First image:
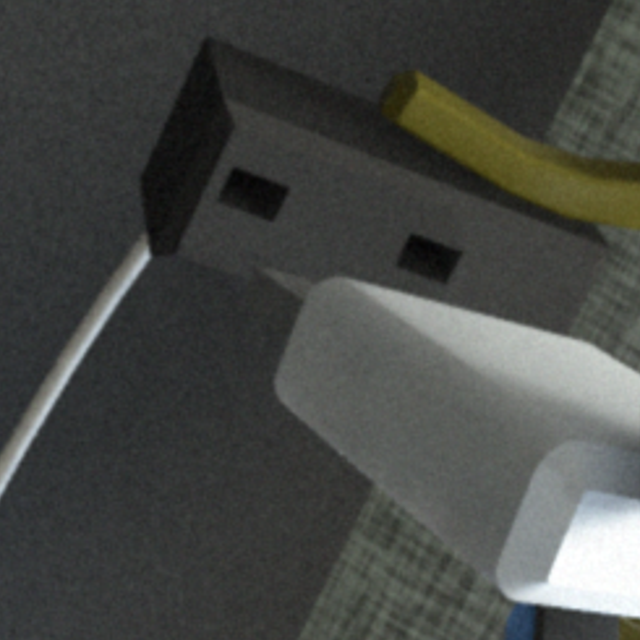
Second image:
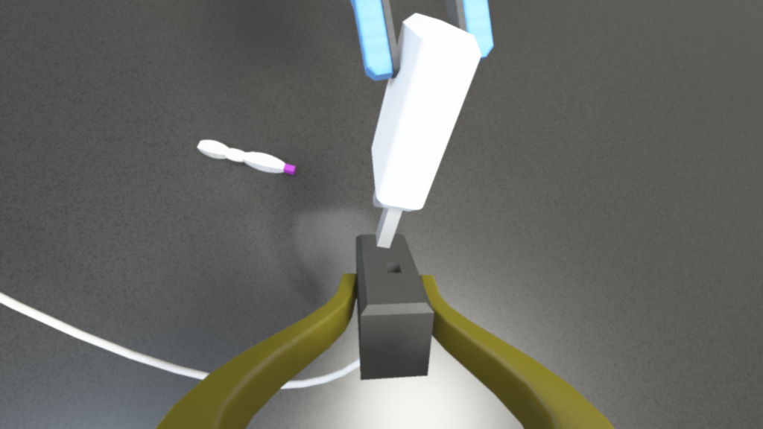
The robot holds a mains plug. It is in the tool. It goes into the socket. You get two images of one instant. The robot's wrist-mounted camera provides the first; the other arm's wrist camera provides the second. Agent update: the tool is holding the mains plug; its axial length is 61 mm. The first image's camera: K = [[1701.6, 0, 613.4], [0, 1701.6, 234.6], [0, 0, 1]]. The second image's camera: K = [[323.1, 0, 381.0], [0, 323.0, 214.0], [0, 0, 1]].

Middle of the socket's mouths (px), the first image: (343, 227)
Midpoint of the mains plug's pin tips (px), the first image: (359, 310)
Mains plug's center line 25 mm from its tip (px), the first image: (479, 396)
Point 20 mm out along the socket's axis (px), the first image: (373, 304)
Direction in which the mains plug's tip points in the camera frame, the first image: [-0.58, -0.30, 0.76]
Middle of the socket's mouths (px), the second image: (389, 252)
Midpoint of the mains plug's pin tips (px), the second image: (380, 220)
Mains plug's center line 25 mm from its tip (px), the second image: (399, 156)
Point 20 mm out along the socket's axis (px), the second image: (391, 200)
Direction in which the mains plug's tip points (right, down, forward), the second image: [-0.24, 0.80, 0.56]
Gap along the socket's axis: 13 mm
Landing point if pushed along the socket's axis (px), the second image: (379, 254)
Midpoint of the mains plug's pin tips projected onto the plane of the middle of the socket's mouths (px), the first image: (341, 261)
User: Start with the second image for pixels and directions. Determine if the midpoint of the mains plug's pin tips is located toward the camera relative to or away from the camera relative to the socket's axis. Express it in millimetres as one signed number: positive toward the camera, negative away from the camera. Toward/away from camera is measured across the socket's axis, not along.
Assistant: +2
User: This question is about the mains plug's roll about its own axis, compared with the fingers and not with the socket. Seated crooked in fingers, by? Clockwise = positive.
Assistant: +6°
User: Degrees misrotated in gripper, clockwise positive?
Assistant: +6°
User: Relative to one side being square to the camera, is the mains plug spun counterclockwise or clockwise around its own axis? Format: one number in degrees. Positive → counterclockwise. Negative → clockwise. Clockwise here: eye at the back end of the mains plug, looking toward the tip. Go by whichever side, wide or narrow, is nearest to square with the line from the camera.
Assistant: +13
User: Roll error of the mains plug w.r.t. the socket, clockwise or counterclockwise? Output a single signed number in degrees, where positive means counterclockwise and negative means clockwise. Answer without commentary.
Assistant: 0
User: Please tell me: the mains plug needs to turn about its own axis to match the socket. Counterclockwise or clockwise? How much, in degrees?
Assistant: 0°
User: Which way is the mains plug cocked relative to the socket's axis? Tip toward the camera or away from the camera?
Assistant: Away
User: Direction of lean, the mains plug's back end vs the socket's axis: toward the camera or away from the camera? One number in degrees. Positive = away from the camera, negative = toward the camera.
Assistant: -14
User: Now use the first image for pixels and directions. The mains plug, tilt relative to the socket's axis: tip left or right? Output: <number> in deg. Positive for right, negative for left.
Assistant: -18
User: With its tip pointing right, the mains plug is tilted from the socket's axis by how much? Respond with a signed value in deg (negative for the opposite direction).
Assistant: -18
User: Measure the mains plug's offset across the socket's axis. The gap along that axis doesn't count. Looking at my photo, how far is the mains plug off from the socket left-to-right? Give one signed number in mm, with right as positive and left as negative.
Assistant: -2 mm
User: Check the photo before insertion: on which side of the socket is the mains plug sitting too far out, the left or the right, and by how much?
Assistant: The left, 2 mm
